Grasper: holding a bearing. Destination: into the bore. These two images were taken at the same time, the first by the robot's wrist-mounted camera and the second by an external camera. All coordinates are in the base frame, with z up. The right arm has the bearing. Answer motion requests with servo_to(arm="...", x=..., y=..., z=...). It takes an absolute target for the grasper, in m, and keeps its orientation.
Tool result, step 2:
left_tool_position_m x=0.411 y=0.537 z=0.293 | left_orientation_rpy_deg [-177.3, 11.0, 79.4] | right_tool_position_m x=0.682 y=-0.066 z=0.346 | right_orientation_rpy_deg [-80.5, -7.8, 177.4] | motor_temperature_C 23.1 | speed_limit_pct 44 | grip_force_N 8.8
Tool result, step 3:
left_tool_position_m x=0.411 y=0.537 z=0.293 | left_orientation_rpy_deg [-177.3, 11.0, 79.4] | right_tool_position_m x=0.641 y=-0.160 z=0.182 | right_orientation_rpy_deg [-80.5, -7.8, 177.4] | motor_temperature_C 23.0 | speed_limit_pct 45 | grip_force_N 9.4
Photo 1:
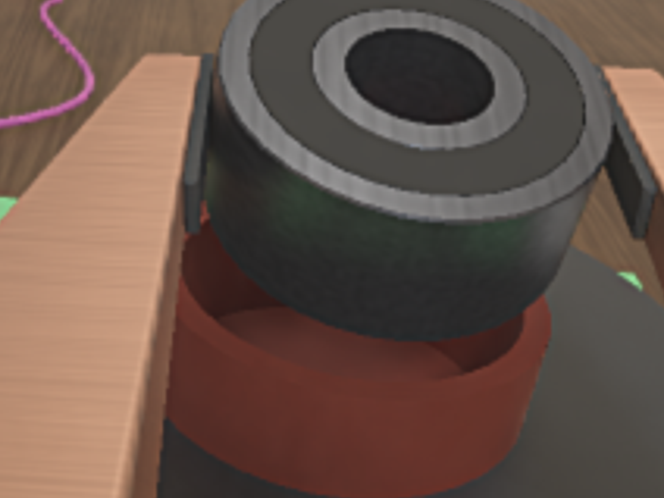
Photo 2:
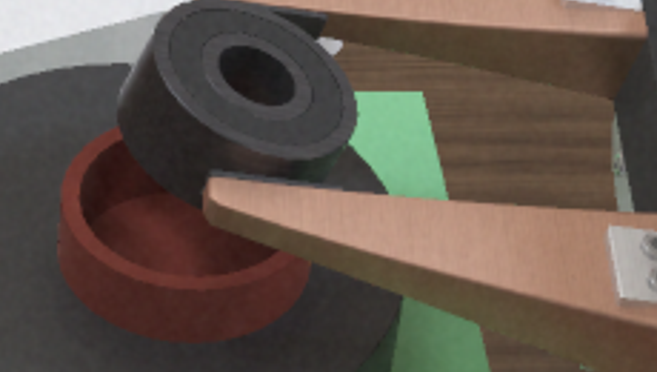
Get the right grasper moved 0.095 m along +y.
servo_to(arm="right", x=0.641, y=-0.065, z=0.182)

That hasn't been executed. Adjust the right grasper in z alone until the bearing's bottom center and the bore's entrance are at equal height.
servo_to(arm="right", x=0.641, y=-0.160, z=0.168)

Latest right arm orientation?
[-80.5, -7.8, 177.4]
